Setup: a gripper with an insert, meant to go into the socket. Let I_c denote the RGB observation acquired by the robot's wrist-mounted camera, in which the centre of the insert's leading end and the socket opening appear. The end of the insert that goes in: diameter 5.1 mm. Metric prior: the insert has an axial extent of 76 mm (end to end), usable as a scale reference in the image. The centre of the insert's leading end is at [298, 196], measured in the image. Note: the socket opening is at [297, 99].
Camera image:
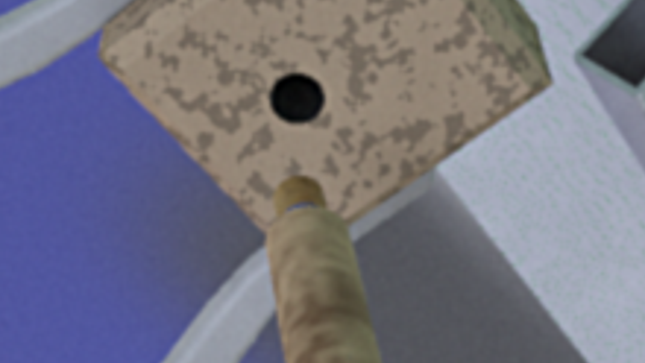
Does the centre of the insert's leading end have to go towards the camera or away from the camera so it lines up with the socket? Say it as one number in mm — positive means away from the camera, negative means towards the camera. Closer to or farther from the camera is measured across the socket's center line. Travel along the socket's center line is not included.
-5.0
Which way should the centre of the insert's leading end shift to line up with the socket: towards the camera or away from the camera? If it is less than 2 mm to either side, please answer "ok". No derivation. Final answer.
Towards
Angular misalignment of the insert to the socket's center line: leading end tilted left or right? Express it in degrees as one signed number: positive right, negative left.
-5
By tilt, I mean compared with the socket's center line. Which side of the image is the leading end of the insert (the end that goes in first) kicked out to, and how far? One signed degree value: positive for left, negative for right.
5°
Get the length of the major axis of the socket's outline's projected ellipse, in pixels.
53
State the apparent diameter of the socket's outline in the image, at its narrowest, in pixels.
48
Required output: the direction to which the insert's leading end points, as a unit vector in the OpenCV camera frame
[-0.15, -0.68, 0.72]
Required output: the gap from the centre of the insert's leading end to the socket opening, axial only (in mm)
10.8
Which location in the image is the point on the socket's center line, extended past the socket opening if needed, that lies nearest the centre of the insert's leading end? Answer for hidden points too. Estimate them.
[298, 150]
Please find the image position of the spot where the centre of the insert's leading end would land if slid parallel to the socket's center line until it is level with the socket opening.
[296, 143]
